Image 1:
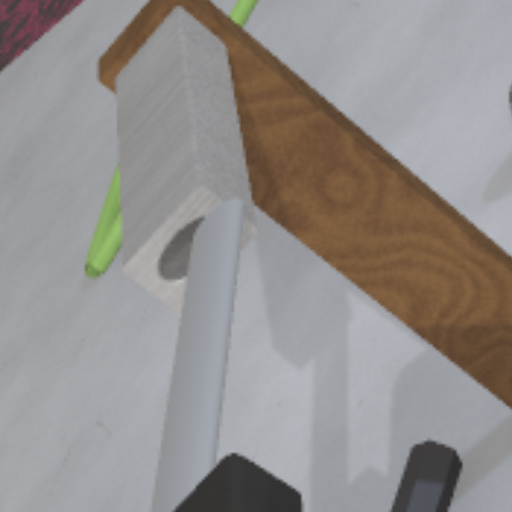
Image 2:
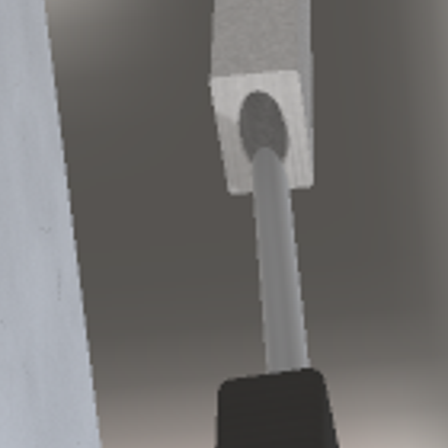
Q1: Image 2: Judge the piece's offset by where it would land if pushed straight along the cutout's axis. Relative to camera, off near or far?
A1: Far
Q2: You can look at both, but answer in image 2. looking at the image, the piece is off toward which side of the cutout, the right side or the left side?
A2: the right side
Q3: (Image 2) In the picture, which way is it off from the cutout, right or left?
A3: right
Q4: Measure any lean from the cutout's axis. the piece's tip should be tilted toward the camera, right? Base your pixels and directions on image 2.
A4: yes
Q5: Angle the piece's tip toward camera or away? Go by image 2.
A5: toward
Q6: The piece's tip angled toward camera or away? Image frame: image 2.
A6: away
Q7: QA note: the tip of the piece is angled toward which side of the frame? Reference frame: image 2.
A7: Left
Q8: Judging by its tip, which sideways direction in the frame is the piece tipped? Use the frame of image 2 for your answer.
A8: Left
